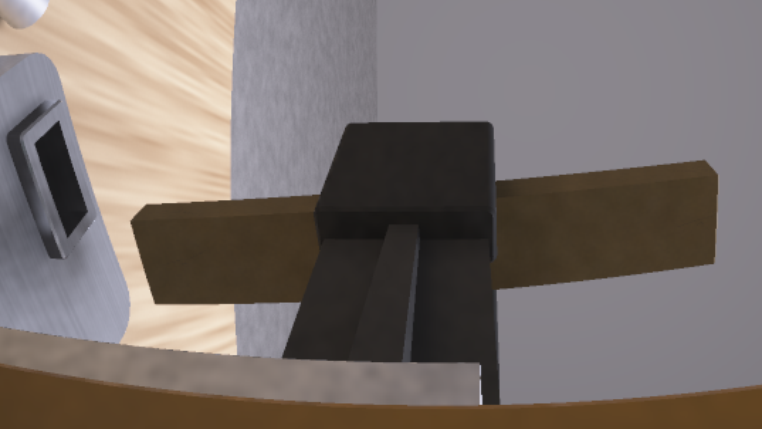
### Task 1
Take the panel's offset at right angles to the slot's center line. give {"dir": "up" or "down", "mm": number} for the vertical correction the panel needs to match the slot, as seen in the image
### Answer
{"dir": "up", "mm": 12.6}
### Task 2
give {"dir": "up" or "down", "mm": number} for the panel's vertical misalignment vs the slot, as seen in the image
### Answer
{"dir": "down", "mm": 12.6}
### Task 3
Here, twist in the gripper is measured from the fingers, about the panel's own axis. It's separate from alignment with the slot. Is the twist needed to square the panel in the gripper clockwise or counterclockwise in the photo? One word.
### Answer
counterclockwise
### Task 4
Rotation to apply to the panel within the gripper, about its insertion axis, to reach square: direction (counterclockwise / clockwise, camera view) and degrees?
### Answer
counterclockwise, 8.9°
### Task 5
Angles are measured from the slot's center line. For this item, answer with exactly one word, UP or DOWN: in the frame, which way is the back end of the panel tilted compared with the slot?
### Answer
UP
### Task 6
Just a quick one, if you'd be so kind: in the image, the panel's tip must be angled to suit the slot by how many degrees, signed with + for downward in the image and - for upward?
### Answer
-2.3°
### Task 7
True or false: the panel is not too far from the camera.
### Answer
False
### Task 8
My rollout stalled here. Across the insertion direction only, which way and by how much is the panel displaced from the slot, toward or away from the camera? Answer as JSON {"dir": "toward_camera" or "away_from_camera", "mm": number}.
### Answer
{"dir": "away_from_camera", "mm": 11.5}
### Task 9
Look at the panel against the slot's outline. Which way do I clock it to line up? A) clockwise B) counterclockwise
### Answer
B
